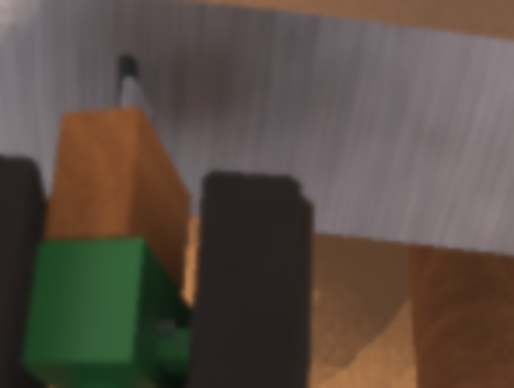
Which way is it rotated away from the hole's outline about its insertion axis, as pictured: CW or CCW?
CCW
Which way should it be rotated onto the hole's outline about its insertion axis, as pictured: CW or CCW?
CW
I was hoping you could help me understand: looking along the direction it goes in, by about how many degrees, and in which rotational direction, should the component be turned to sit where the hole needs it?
16° clockwise
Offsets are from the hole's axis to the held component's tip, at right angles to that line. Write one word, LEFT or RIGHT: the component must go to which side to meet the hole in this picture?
LEFT
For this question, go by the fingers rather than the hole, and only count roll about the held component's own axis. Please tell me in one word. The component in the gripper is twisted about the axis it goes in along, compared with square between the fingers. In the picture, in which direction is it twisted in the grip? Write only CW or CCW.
CCW
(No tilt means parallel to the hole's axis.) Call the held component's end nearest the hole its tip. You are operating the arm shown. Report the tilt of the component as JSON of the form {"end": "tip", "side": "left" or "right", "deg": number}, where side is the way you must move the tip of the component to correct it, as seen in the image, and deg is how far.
{"end": "tip", "side": "right", "deg": 7}
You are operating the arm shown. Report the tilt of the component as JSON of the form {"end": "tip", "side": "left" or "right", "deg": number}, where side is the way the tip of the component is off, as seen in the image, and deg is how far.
{"end": "tip", "side": "left", "deg": 7}
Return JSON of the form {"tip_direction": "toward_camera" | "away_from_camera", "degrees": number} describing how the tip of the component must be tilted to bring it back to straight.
{"tip_direction": "away_from_camera", "degrees": 18}
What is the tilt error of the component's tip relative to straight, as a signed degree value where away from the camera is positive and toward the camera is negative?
-18°
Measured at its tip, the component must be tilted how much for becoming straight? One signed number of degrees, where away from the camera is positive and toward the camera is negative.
+18°
